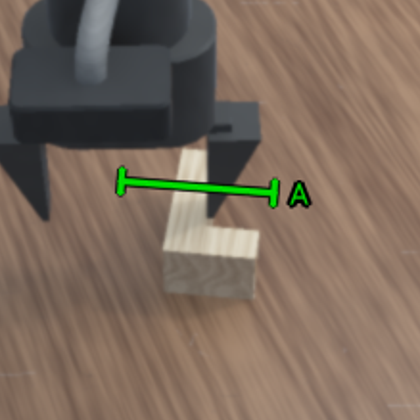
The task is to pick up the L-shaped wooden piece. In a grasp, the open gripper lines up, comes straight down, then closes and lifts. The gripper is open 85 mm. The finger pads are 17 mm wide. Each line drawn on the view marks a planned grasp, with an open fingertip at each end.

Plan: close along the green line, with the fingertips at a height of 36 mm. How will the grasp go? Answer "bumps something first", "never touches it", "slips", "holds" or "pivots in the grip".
never touches it
